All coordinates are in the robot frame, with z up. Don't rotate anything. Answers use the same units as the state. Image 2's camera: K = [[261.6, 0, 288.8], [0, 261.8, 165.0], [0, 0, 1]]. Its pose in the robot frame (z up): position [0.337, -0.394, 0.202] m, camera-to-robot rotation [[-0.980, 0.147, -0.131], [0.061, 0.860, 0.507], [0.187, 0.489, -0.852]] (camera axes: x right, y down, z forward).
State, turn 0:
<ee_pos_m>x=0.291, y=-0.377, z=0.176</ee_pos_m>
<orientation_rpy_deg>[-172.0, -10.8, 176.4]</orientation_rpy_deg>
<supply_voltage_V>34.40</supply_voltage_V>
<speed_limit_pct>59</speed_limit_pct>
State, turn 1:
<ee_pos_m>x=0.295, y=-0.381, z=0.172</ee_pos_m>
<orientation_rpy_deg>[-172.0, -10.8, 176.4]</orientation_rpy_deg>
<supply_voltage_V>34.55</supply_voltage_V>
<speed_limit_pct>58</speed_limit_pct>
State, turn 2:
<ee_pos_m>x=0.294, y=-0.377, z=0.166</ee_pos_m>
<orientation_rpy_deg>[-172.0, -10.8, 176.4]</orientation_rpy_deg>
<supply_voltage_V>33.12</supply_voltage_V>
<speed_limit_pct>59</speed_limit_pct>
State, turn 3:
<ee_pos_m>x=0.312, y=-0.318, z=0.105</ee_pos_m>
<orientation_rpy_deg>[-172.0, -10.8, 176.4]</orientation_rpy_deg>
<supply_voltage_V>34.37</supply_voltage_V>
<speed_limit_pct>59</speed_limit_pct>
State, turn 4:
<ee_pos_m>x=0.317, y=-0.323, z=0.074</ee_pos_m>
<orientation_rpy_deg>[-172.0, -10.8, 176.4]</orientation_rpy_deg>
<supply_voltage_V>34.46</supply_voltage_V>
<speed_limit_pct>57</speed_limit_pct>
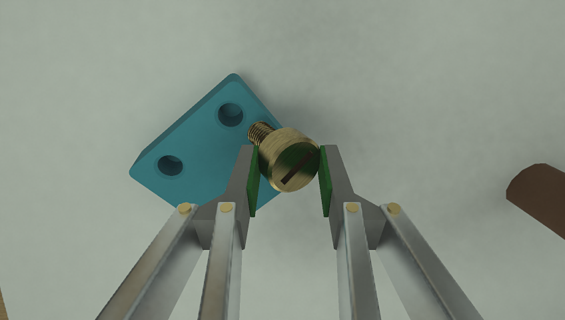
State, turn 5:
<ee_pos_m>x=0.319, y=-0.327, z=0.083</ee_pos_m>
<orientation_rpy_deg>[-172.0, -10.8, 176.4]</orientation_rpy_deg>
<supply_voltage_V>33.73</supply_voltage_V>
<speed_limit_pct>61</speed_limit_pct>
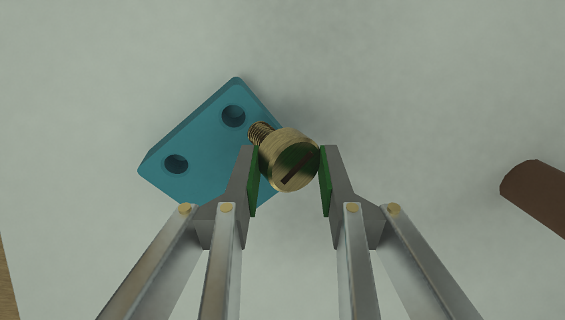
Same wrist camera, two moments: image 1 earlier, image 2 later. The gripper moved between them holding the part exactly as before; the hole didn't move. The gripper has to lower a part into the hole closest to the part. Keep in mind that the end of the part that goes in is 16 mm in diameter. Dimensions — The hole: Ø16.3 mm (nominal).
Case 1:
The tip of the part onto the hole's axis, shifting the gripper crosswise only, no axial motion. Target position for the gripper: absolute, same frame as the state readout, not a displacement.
x=0.334, y=-0.331, z=0.083
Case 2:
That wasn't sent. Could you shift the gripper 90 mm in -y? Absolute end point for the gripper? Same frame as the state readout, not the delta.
x=0.319, y=-0.417, z=0.083
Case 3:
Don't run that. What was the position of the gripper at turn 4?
x=0.317, y=-0.323, z=0.074
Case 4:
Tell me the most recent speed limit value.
61%
